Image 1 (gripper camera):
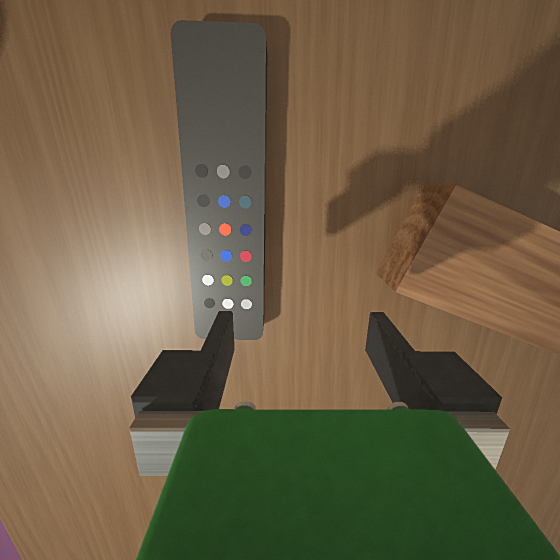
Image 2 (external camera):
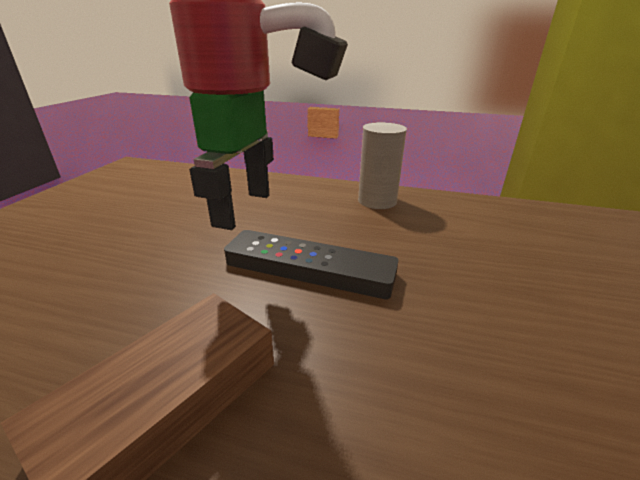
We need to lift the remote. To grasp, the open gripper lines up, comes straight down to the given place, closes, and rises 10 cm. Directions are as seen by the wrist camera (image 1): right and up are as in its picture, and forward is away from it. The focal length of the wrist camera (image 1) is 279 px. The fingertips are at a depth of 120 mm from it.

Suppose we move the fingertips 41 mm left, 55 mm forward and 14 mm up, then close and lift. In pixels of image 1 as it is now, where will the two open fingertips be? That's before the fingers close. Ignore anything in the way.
[182, 292] and [273, 292]

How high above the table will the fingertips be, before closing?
22 mm

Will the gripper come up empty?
Yes

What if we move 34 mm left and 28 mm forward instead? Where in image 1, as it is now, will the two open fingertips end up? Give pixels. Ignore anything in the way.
[178, 320] and [286, 320]

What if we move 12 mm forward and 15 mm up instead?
[238, 293] and [358, 294]
